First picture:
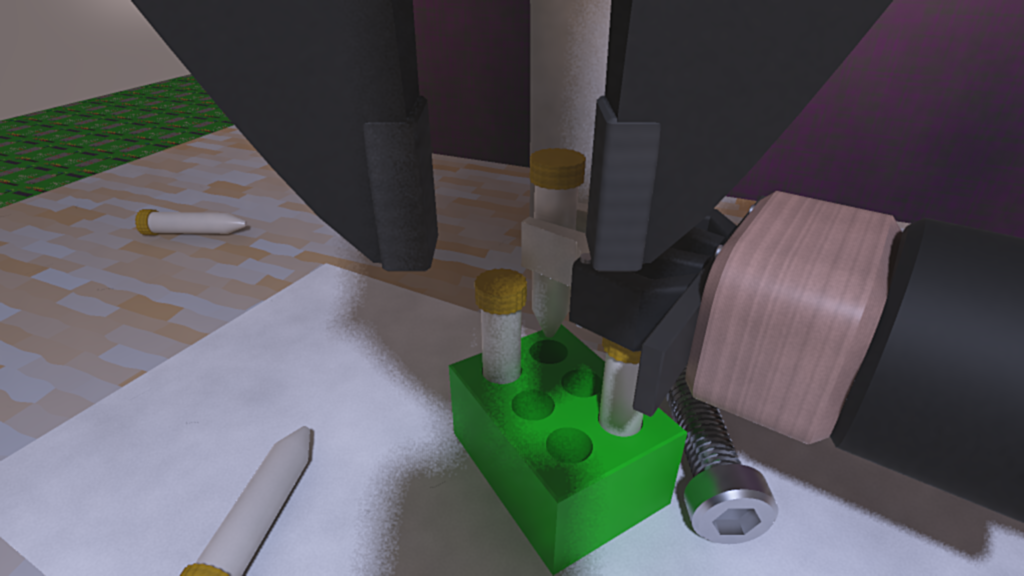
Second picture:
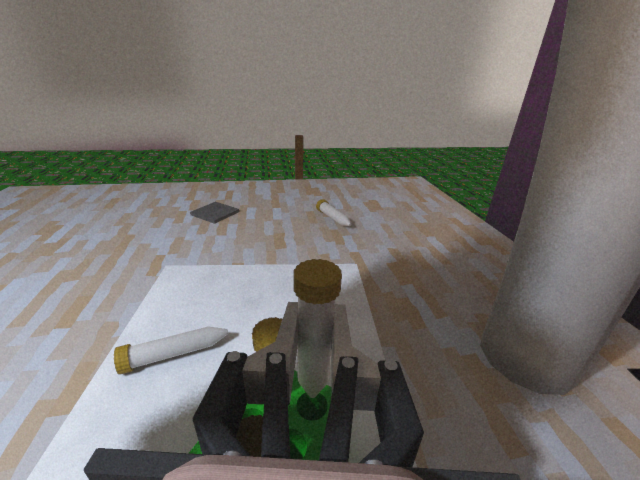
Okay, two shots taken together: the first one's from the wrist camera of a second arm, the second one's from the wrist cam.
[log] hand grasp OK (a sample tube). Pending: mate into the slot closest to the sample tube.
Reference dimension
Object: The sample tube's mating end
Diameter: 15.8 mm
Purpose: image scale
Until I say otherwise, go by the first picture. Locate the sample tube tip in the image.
(549, 334)

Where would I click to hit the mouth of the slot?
(548, 351)

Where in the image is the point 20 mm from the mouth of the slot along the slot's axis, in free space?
(550, 313)

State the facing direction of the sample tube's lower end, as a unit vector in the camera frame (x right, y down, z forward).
[0.00, 0.85, 0.53]

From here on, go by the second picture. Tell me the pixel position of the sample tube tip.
(312, 394)

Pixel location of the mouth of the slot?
(312, 405)

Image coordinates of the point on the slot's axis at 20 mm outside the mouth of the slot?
(312, 380)

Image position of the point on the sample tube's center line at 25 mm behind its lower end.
(313, 362)

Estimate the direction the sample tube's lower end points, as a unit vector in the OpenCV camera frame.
[-0.04, 0.87, 0.49]

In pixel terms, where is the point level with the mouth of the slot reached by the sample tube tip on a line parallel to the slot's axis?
(312, 405)

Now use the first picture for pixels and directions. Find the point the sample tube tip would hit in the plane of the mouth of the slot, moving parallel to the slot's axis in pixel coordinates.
(548, 351)
